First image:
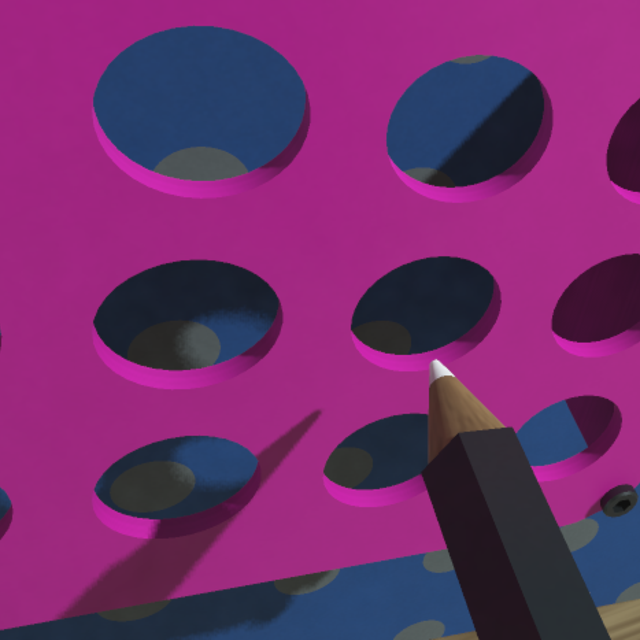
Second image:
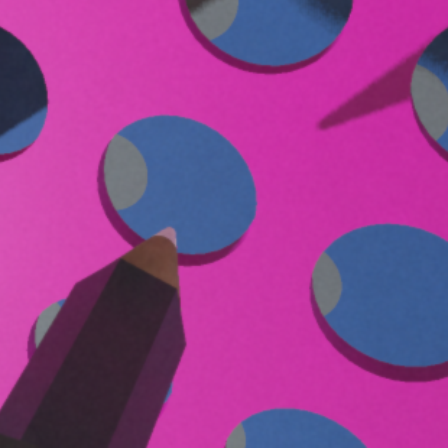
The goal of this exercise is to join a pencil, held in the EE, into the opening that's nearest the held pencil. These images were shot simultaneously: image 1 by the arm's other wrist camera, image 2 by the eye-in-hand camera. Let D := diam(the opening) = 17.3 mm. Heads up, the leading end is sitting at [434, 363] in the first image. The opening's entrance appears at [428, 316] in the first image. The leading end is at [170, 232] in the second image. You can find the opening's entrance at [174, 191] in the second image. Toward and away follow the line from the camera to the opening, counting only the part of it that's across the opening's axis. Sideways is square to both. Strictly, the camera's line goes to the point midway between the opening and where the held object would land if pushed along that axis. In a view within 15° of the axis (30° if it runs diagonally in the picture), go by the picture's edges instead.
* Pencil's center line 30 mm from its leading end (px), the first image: [528, 594]
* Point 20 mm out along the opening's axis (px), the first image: [478, 446]
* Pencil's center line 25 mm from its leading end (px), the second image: [96, 382]
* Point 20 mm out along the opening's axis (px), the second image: [127, 282]
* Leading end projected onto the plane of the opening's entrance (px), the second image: [186, 198]
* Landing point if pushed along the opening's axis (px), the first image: [416, 315]
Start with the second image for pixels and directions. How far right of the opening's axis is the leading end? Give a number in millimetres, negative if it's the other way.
+1.4
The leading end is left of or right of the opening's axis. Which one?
Right
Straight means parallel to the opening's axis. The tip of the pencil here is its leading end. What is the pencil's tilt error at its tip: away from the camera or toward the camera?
The tip is off by 3° toward the camera.
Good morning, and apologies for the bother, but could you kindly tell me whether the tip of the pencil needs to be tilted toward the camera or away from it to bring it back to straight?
Away
